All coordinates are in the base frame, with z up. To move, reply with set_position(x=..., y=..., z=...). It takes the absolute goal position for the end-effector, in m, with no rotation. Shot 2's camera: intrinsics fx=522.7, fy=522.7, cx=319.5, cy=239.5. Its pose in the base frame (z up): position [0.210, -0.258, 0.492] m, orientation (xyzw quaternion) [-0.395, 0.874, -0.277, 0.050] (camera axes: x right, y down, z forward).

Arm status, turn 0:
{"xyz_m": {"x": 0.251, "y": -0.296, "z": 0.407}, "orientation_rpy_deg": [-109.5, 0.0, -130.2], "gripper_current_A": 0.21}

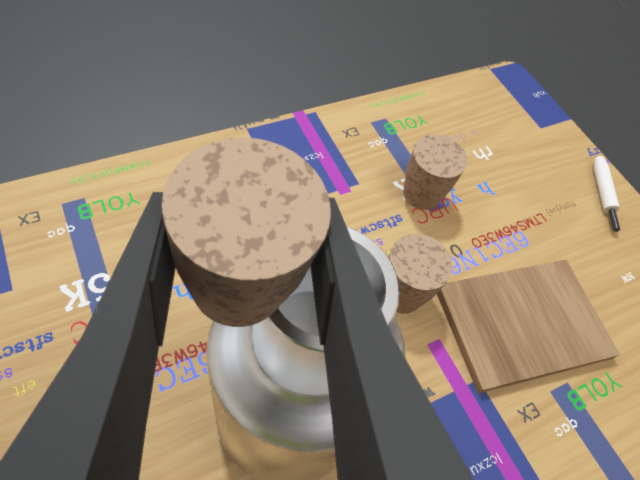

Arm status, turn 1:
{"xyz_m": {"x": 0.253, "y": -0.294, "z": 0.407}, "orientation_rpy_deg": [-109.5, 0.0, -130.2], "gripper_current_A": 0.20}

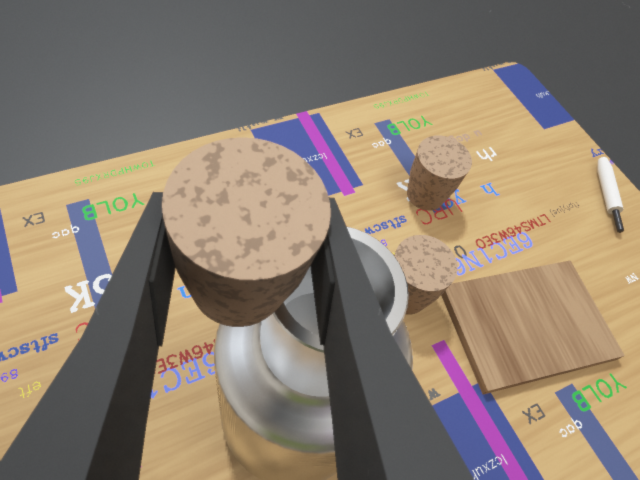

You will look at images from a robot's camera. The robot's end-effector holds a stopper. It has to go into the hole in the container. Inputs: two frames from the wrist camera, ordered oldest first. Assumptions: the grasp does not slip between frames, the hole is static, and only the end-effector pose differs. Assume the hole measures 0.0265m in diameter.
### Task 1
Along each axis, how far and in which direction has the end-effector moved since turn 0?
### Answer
{"x": 0.002, "y": 0.002, "z": 0.000}
